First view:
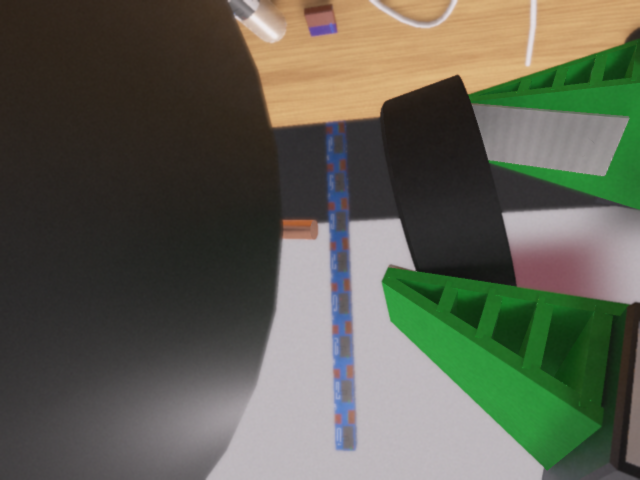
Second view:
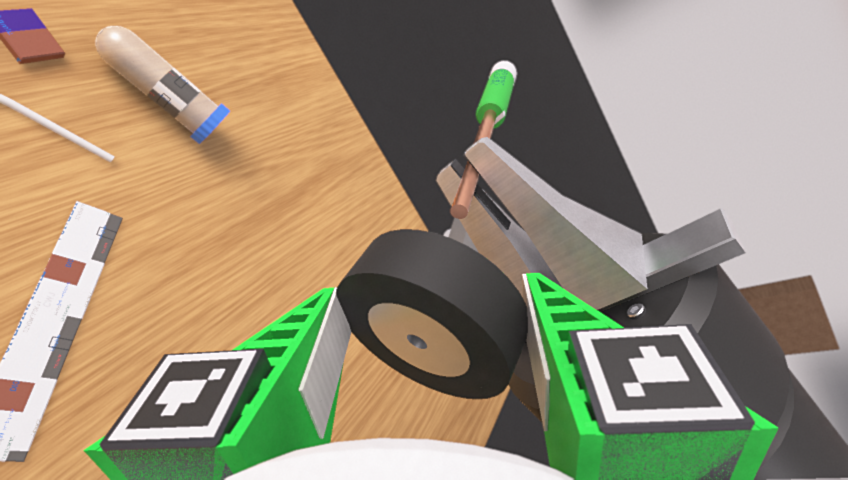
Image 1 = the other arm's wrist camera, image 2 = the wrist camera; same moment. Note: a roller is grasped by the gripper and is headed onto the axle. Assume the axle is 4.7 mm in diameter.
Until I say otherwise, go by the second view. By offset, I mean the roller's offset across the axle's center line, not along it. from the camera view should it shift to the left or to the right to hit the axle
to the left

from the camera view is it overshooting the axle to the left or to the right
to the right

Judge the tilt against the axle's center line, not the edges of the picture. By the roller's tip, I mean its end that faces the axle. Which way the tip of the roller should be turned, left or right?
It should be turned to the left.

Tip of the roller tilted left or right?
Right

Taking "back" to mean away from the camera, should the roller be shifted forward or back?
forward

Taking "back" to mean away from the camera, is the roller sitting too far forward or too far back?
too far back

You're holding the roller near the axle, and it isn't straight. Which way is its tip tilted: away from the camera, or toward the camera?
toward
